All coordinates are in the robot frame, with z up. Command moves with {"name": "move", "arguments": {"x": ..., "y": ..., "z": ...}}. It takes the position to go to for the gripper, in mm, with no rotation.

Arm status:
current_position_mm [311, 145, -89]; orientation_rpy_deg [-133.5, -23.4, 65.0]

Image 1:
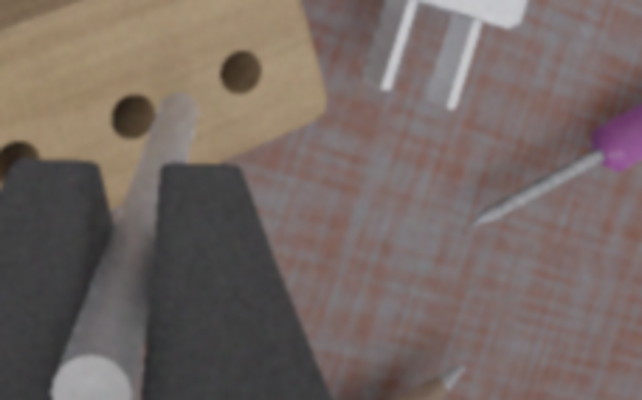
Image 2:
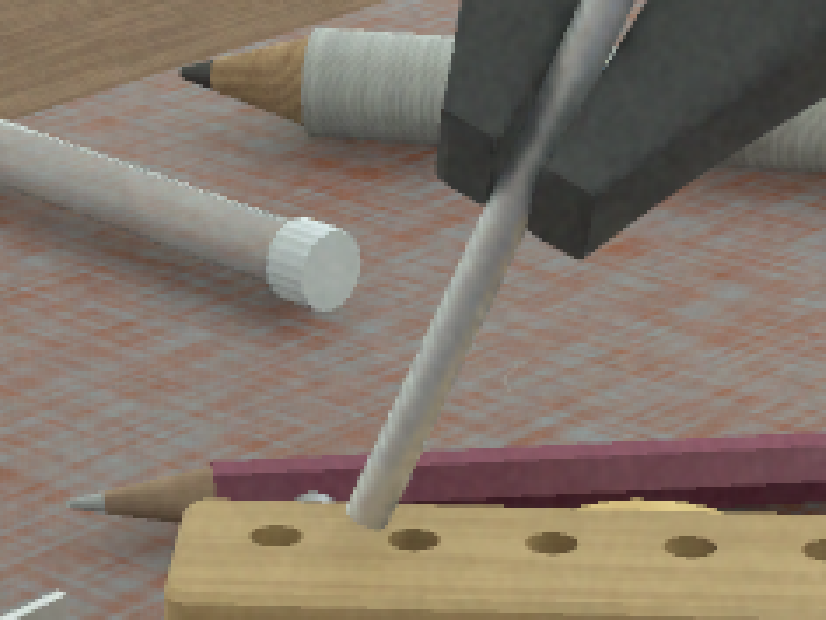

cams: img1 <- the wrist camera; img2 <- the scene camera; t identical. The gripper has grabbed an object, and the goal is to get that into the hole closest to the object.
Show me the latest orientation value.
[-133.5, -23.4, 65.0]
